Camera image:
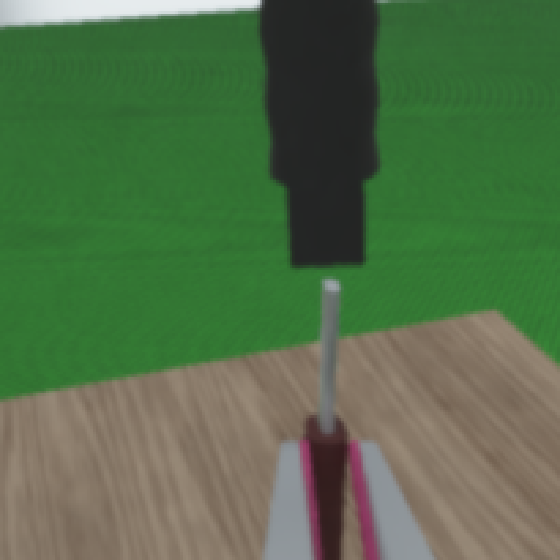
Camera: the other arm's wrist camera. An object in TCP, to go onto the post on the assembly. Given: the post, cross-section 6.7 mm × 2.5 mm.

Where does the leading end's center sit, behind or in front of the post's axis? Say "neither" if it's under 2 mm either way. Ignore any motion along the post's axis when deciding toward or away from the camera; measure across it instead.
in front
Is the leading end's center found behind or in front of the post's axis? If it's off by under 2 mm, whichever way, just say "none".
in front
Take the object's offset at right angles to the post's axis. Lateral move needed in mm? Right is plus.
1 mm
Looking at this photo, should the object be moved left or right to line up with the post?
It should be moved right.
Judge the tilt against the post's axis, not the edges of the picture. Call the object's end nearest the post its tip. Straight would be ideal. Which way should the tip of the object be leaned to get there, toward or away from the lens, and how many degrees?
Toward the lens, 13°
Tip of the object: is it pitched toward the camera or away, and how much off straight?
Away, 13°
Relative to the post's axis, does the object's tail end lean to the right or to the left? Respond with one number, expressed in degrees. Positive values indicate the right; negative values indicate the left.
-4
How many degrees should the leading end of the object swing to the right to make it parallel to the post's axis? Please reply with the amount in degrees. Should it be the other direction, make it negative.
-4
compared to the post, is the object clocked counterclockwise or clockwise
clockwise
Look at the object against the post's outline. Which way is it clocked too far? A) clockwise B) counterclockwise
A
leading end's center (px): (327, 243)
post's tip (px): (331, 285)
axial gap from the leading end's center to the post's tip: 17 mm
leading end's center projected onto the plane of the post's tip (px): (322, 360)
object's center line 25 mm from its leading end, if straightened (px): (334, 49)
